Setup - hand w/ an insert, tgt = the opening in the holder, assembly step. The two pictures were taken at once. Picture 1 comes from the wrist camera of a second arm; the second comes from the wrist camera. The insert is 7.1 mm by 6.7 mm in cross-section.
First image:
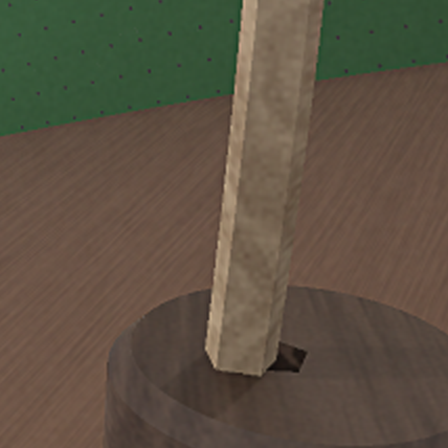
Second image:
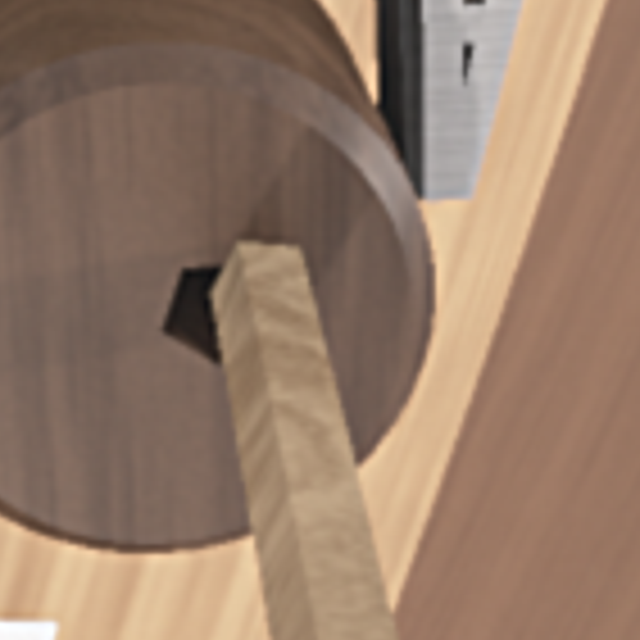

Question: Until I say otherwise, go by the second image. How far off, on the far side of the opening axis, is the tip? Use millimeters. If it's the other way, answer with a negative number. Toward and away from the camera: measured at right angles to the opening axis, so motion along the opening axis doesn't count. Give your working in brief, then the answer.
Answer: The second image: tip at (263, 282), opening at (218, 311)
The first image: tip at (239, 360), opening at (269, 355)
Let g be the gap along the axis, d the offset away from the second image's camera, and s the offset to the right in the second image
s ≈ 3.5 mm
In the second image it looks -1.3 mm out along the axis: 0.44 g + 0.9 d - 0.02 s = -1.3
In the first image it looks -0.9 mm out along the axis: 0.9 g + 0.4 d - 0.16 s = -0.9
Solving: g = 0.3 mm, d = -1.5 mm
Answer: -1.5

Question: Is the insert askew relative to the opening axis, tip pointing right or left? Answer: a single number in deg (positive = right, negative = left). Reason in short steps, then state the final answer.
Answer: Tip at (263, 282)
30 mm back along its center line: (308, 493)
If it were straight, that would be at (320, 493)
The difference has a component of 11.1 px left
At about 16.69 px/mm, that's 11.1 / 16.69 = 0.7 mm
Its rear end leans asin(0.7 / 30) = 1° that way, so its tip points right
Answer: 1

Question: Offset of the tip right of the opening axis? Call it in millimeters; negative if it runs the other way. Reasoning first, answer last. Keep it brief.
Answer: Tip at (263, 282), opening at (218, 311)
Gap along the axis ≈ 0.2 mm
Pushed straight in, it lands at (262, 281)
Its miss has a component of 50.1 px right
Scale that way ≈ 14.14 px/mm
Offset = 50.1 / 14.14 = 3.5 mm
Answer: 3.5
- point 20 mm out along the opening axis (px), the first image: (291, 161)
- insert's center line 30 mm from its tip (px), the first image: (277, 57)
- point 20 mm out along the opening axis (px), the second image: (249, 446)
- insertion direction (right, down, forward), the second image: [0.06, -0.50, 0.86]
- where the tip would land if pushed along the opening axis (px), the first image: (239, 362)

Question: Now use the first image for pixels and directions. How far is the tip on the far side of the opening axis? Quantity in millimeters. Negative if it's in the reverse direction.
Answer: -2.6
